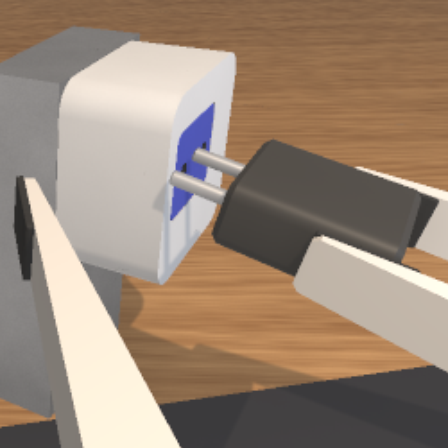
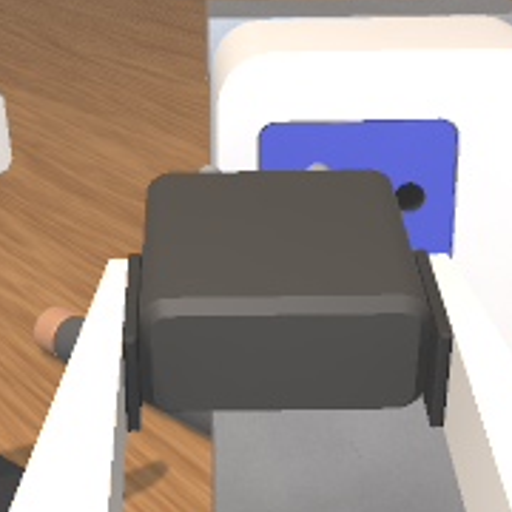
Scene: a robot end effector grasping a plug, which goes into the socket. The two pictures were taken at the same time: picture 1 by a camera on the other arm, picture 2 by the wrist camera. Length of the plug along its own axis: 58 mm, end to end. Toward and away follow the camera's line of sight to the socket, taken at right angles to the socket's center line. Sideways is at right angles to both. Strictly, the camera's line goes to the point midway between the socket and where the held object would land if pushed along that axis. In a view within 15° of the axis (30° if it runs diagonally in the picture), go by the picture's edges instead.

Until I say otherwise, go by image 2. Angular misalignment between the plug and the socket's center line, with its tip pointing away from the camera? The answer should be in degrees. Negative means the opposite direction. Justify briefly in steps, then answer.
Tip at (263, 173)
50 mm back along its center line: (281, 330)
If it were straight, that would be at (287, 272)
The difference has a component of 55.3 px away from the camera
At about 6.52 px/mm, that's 55.3 / 6.52 = 8.5 mm
Its tail end leans asin(8.5 / 50) = 10° that way, so its tip points toward the camera
Final answer: -10
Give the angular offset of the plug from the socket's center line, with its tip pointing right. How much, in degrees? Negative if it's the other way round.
+4
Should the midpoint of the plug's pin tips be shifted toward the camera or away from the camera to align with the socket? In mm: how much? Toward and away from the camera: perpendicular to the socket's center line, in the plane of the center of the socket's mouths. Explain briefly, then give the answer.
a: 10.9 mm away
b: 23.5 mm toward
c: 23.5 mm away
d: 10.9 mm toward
Image 2: tip at (263, 173), socket at (356, 198)
Image 1: tip at (183, 164), socket at (193, 160)
Let g be the gap along the axis, d the offset away from image 2's camera, and s the offset to the right in image 2
s ≈ -14.2 mm
In image 2 it looks -10.8 mm out along the axis: 0.33 g + 0.94 d + 0.09 s = -10.8
In image 1 it looks -2.4 mm out along the axis: 0.97 g + 0.17 d + 0.18 s = -2.4
Solving: g = 2.1 mm, d = -10.9 mm
Final answer: a
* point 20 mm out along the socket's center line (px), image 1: (261, 173)
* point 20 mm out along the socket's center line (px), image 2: (373, 234)
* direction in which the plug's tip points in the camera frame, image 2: [-0.01, -0.51, 0.86]
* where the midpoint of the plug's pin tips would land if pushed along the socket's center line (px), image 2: (263, 170)
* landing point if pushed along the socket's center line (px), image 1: (176, 163)
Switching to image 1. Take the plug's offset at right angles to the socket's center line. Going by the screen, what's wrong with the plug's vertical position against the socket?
It's low
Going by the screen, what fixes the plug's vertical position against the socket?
Bring it higher
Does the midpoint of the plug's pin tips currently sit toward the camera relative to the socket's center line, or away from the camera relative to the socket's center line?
toward
